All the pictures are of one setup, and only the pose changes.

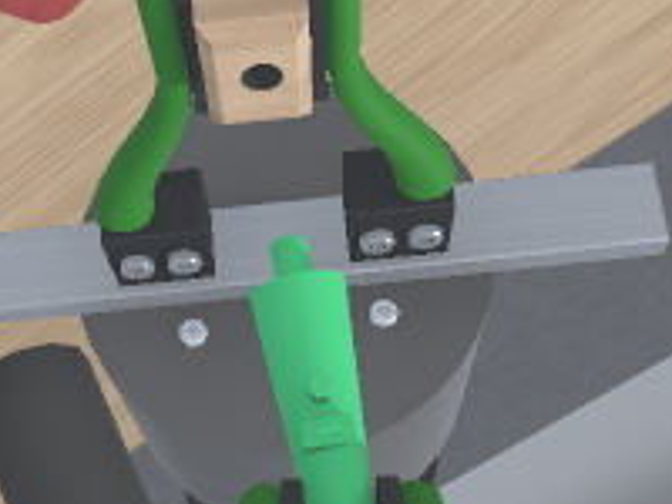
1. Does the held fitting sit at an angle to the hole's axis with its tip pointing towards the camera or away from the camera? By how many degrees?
10 degrees towards
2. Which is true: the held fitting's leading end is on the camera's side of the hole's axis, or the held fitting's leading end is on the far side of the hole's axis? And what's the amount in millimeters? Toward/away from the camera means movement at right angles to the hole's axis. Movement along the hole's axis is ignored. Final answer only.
1.5 mm to the camera's side
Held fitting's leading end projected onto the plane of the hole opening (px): (271, 68)

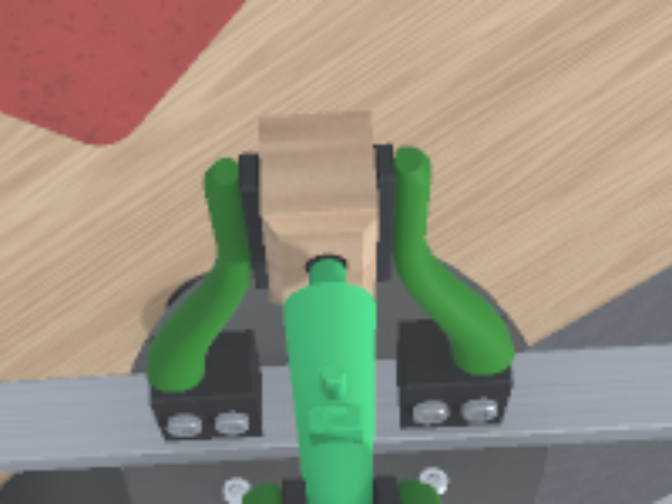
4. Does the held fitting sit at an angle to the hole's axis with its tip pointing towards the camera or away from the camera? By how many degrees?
0 degrees
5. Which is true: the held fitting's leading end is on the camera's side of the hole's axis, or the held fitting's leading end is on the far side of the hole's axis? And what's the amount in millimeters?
0.1 mm to the far side
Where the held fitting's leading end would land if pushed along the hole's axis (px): (327, 266)

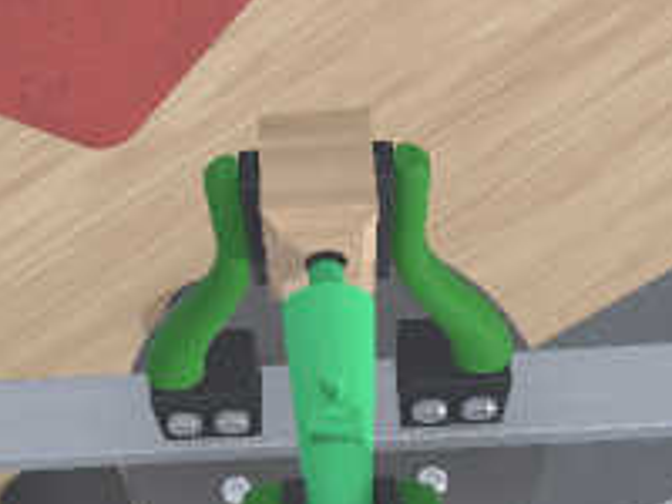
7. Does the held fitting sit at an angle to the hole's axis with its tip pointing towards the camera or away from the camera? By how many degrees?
0 degrees
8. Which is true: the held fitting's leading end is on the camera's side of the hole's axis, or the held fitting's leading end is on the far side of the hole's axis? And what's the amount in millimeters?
0.0 mm
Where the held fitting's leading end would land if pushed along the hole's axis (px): (325, 263)

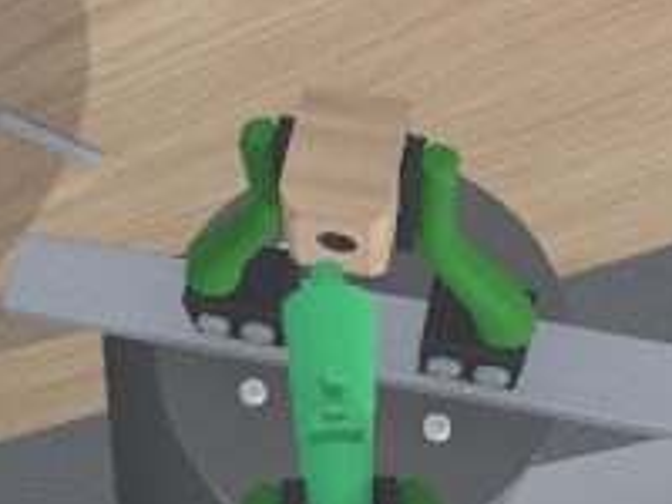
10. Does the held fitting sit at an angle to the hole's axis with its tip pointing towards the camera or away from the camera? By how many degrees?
11 degrees away
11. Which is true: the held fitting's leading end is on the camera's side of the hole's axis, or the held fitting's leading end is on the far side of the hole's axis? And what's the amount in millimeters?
4.1 mm to the camera's side
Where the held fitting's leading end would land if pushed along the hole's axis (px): (335, 227)

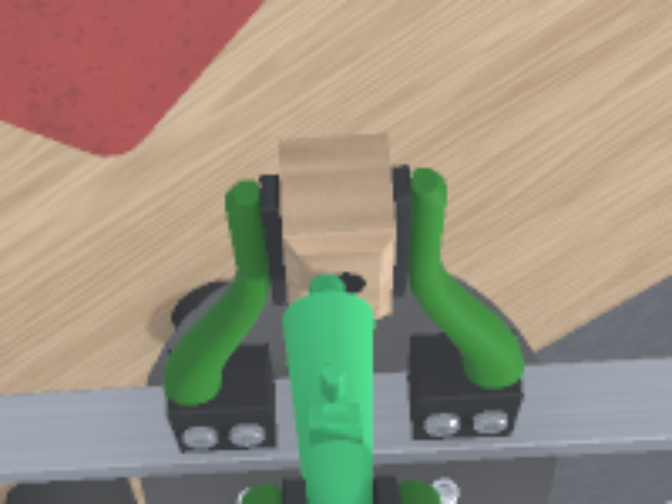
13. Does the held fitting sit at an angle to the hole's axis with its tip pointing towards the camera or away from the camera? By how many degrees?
6 degrees away
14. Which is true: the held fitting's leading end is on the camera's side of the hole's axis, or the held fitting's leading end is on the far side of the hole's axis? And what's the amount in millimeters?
1.1 mm to the camera's side
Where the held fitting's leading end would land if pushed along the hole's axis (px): (325, 280)

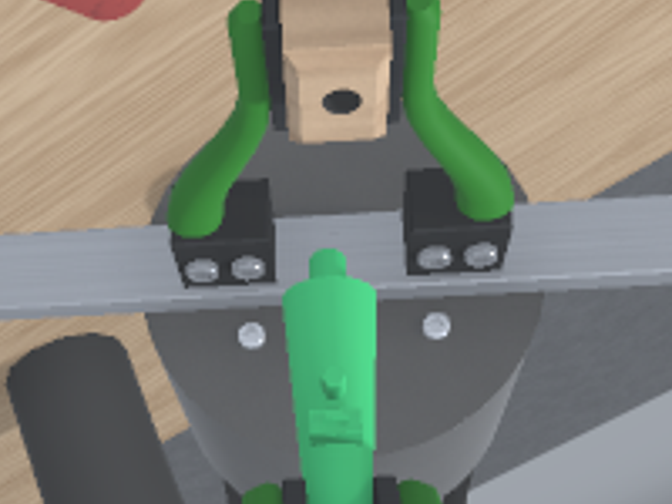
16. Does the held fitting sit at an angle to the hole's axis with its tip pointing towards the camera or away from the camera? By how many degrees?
0 degrees
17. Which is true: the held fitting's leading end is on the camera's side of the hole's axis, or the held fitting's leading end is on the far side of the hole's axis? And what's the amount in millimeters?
4.4 mm to the camera's side
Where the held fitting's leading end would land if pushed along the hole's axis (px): (319, 82)

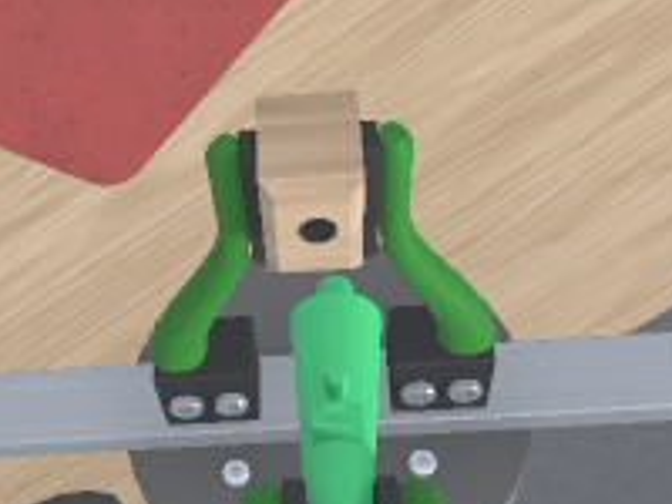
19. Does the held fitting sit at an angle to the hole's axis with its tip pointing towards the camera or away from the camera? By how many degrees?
3 degrees away
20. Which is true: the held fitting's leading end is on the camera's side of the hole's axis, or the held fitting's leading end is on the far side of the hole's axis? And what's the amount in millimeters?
4.0 mm to the camera's side
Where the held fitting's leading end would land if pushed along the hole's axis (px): (329, 210)

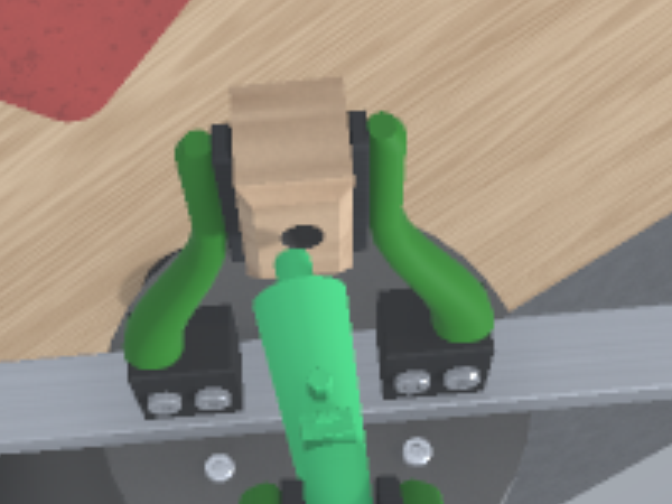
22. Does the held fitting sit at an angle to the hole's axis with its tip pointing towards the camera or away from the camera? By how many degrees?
6 degrees towards
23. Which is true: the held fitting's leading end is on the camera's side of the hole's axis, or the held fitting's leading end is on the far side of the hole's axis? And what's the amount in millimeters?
0.3 mm to the camera's side
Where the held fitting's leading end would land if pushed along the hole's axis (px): (289, 237)
